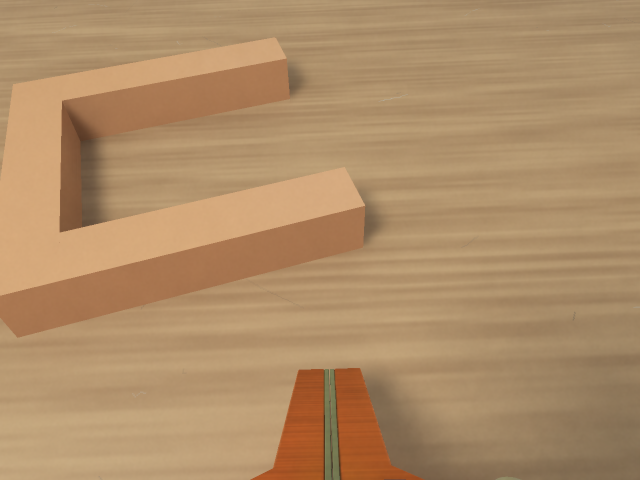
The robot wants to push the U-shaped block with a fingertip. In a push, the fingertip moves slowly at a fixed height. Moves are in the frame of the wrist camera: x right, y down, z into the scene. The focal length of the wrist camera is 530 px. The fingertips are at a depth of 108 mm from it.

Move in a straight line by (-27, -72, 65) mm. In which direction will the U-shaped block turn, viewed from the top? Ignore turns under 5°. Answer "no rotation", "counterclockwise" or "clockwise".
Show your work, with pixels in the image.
The push goes from (330, 411) to (244, 126).
In the image, it goes mostly up.
The center of mass is at (140, 164). Projected to the push's height, it's at (138, 160).
The push's line passes right of the center of mass.
Pushing up, right of the center of mass, turns it counterclockwise.
Answer: counterclockwise
